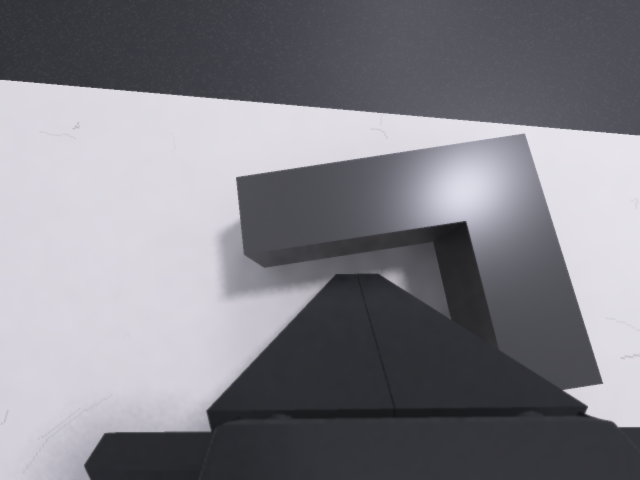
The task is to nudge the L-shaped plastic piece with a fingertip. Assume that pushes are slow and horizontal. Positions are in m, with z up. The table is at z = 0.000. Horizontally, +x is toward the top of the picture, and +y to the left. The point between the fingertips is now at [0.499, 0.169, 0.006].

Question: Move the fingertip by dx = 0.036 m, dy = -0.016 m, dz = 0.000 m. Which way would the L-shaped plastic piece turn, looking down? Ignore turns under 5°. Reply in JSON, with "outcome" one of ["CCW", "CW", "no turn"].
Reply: {"outcome": "CW"}
